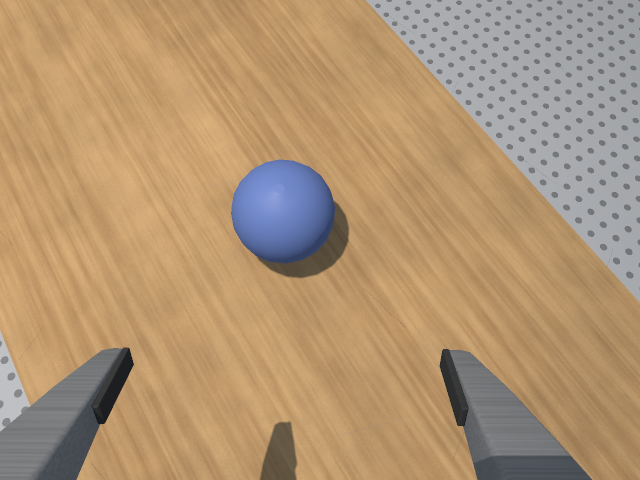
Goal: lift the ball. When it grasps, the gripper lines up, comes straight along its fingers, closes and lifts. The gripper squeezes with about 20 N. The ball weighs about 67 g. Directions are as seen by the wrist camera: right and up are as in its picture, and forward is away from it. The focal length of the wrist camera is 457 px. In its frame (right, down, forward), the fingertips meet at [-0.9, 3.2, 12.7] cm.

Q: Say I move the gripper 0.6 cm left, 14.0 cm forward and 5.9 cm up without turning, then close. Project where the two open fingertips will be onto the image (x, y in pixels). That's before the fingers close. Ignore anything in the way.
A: [220, 195] and [366, 195]

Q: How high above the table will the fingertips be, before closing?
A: 3.1 cm

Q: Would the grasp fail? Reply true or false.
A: false

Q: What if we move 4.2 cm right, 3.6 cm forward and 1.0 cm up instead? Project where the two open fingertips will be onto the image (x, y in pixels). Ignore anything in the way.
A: [291, 302] and [533, 303]

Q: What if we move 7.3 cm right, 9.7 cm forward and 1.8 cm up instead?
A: [361, 268] and [536, 268]

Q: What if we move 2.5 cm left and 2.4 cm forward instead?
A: [88, 336] and [346, 338]

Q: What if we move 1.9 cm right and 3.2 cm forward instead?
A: [224, 332] and [471, 333]
